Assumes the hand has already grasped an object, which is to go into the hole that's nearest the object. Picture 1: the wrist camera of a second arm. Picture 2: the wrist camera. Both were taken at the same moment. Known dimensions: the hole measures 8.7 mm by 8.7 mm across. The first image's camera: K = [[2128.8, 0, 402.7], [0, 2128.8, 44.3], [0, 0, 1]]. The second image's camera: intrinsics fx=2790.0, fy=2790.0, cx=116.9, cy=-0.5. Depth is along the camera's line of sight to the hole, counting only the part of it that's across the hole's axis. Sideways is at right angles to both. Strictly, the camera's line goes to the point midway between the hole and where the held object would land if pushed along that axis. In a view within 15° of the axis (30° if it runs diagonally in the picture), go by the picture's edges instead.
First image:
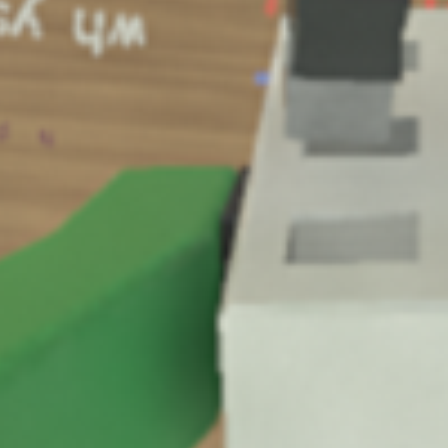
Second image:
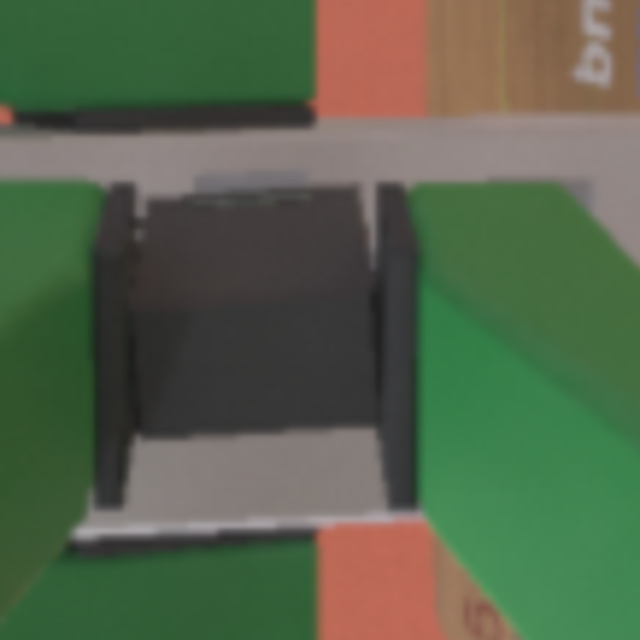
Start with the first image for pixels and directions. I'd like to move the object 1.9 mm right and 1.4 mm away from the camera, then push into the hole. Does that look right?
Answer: No. Tilt the object's rear end 6° left and 15° away from the camera, pivoting on its leading end. Twist it 5° clockwise, as seen from its rear end. Then make that move, and slide it straight in.
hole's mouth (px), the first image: (360, 136)
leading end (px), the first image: (334, 113)
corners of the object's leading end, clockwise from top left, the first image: (282, 82), (381, 87), (387, 145), (283, 141)
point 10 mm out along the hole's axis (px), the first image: (356, 9)
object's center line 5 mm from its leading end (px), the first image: (339, 57)
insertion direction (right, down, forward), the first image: [0.03, 0.95, 0.30]
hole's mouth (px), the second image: (268, 248)
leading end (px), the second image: (255, 225)
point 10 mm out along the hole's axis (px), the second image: (308, 263)
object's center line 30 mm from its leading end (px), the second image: (255, 337)
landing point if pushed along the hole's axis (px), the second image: (246, 222)
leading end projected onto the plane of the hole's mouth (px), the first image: (335, 143)

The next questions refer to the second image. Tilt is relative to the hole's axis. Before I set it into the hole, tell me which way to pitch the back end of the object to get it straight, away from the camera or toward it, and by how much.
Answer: Away from the camera by 12°
